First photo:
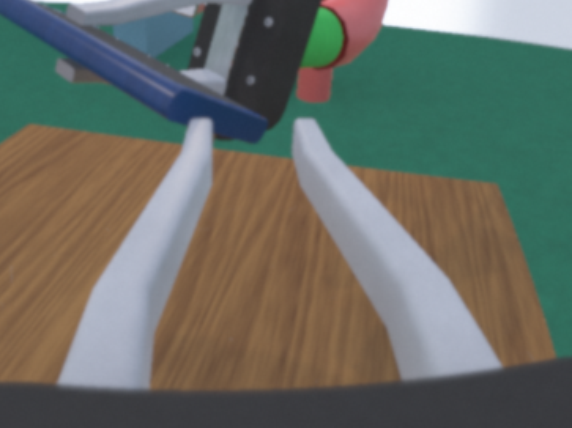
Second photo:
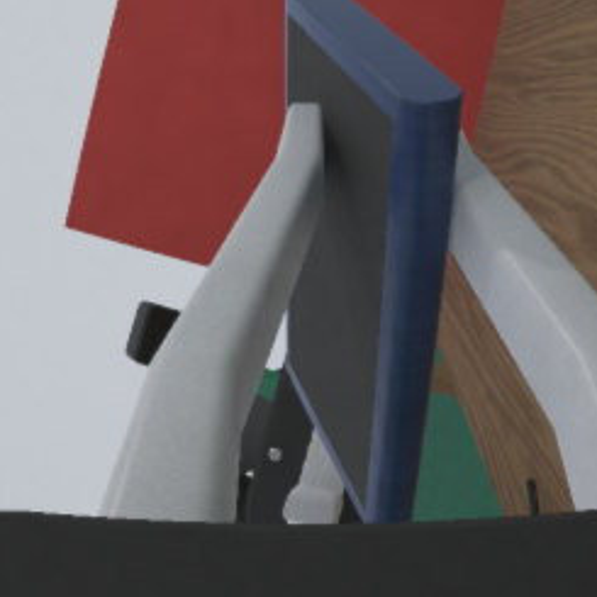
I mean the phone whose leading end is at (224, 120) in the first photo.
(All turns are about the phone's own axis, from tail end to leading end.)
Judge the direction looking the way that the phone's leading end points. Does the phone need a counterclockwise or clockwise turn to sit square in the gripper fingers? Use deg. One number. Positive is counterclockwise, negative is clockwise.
-19

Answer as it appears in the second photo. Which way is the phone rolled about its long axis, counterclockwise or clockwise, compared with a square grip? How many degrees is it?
counterclockwise, 19 deg
